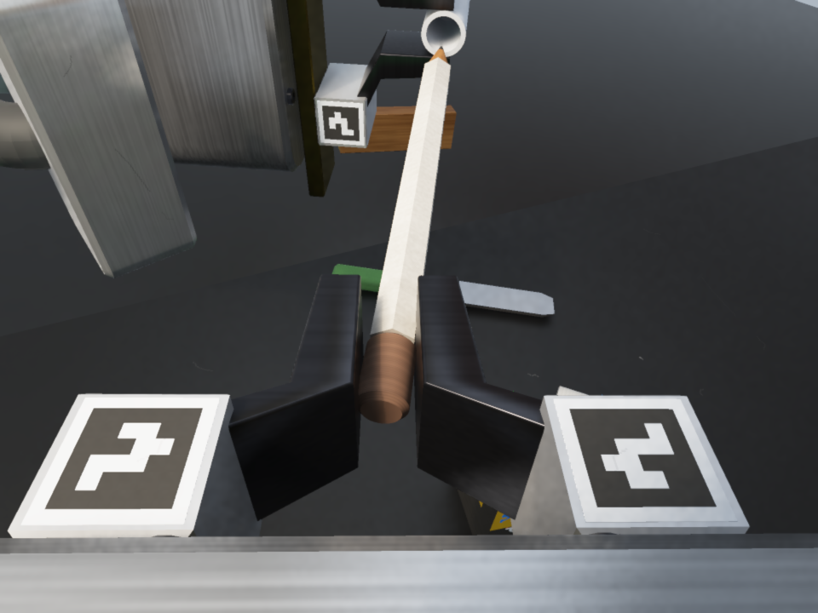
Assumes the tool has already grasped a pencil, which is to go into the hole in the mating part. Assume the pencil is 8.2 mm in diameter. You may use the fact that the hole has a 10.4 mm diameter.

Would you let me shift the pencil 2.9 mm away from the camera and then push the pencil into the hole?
Not yet. That move goes the wrong way. Shift the pencil 2.9 mm towards the camera. Then push it straight in.
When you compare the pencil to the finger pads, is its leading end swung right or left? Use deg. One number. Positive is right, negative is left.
+7.2
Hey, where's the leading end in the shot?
(441, 47)
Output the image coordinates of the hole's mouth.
(443, 34)
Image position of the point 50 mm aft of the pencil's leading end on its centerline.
(426, 134)
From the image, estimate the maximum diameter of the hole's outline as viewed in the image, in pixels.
36 px
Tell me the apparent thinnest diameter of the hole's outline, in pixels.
35 px
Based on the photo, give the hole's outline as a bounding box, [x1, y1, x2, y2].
[426, 16, 460, 52]
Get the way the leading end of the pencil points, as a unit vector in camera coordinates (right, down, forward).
[0.11, -0.73, 0.68]
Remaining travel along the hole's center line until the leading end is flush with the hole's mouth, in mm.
2.2 mm
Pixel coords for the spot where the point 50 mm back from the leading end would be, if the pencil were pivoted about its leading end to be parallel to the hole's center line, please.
(425, 129)
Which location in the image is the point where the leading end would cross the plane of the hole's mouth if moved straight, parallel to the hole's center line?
(441, 44)
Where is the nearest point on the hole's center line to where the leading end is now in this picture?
(442, 37)
